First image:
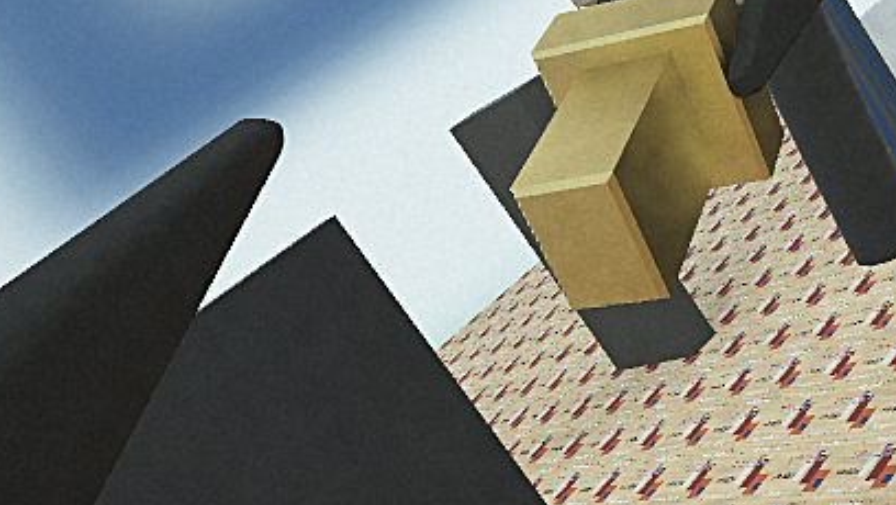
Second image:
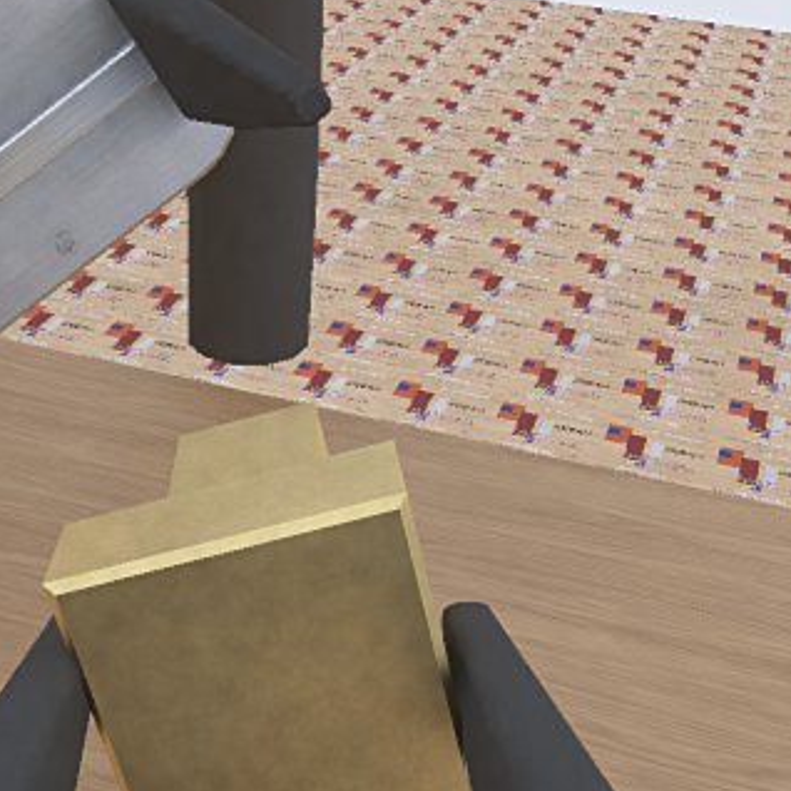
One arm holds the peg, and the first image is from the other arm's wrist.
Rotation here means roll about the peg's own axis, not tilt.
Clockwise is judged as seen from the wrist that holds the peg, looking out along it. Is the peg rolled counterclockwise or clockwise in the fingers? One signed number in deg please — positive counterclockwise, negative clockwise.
15
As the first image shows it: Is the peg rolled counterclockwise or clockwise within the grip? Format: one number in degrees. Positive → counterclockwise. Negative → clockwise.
-15
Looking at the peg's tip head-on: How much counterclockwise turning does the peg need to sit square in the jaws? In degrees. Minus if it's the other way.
15
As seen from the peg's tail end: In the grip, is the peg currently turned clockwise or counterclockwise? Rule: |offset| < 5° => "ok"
counterclockwise
